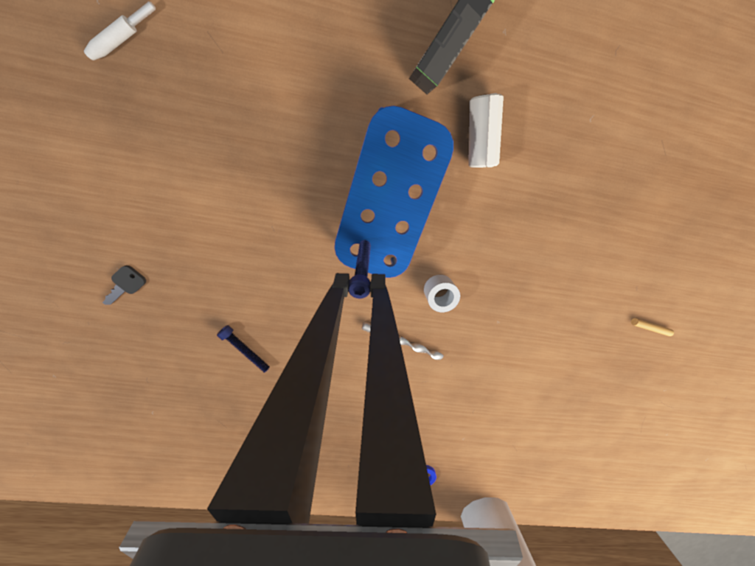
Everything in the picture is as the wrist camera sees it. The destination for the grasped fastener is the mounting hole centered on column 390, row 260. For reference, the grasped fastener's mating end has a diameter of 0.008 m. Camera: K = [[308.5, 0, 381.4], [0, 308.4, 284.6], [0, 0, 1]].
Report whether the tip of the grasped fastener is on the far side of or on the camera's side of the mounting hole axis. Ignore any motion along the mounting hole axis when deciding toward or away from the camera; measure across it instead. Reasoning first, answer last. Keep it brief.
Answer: Leading end at (365, 244), mounting hole at (390, 260)
Gap along the axis ≈ 0.9 mm
Pushed straight in, it lands at (365, 244)
Its miss has a component of 20.3 px towards the camera
Scale that way ≈ 1.38 px/mm
Offset = 20.3 / 1.38 = 14.7 mm
So: Camera's side
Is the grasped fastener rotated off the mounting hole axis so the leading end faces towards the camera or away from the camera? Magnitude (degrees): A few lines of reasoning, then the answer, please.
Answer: Leading end at (365, 244)
50 mm back along its center line: (359, 287)
If it were straight, that would be at (366, 271)
The difference has a component of 16.1 px away from the camera
At about 1.71 px/mm, that's 16.1 / 1.71 = 9.4 mm
Its back end leans asin(9.4 / 50) = 11° that way, so its leading end points towards the camera
So: Towards, 11°
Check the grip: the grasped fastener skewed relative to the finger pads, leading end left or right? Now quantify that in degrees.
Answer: 0°
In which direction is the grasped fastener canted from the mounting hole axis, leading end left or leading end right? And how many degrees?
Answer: Right, 6°
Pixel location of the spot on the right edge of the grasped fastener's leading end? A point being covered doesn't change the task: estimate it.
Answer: (370, 244)
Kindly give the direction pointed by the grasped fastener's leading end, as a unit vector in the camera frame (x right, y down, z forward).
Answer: [0.02, -0.58, 0.82]
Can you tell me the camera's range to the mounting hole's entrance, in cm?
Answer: 21.8 cm
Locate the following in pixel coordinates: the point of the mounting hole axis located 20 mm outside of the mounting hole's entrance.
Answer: (393, 270)
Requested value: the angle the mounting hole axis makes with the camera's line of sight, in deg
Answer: 20°
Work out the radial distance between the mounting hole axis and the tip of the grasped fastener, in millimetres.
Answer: 21.3 mm
